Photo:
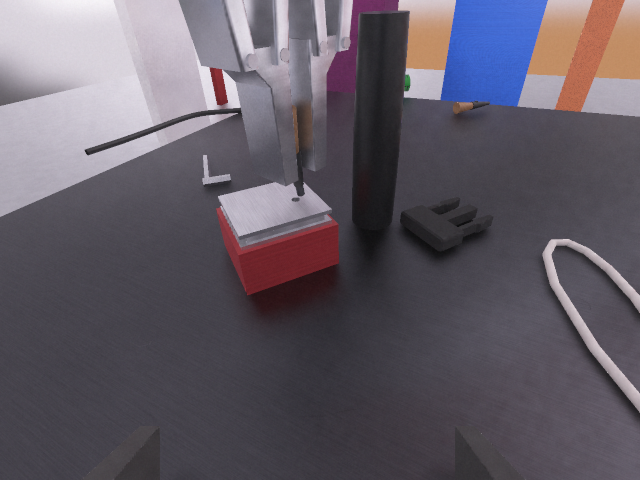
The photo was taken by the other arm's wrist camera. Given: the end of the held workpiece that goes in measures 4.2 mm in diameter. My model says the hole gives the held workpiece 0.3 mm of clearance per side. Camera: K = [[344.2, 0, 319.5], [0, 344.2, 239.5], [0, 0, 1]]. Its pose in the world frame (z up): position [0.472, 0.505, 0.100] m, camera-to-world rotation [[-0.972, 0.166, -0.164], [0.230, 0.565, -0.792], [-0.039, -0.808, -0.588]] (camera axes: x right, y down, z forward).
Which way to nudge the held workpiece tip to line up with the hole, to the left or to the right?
Left
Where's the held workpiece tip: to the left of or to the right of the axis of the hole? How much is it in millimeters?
Right, 3 mm
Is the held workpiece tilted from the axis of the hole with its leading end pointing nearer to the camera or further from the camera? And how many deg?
Can't tell exactly from this view: probably between 2° nearer and 32° further. A closer look or another angle would help.
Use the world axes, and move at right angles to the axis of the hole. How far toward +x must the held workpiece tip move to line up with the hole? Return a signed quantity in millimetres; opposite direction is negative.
+3
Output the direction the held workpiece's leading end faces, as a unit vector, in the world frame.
[-0.13, -0.10, -0.99]
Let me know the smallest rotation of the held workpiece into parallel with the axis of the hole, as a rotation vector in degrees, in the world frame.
[6, -8, 0]
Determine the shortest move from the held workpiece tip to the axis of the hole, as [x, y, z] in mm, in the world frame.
[3.2, 1.2, 0.0]
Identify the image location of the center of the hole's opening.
(295, 199)
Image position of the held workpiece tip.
(301, 194)
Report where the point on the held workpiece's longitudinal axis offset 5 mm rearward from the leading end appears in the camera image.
(299, 186)
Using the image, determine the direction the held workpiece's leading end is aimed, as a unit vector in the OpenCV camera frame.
[0.15, 0.72, 0.68]
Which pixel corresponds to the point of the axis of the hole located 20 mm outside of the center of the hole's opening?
(292, 164)
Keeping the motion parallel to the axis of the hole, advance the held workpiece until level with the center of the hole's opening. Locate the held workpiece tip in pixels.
(301, 197)
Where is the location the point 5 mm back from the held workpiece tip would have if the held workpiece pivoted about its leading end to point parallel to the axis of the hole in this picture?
(300, 185)
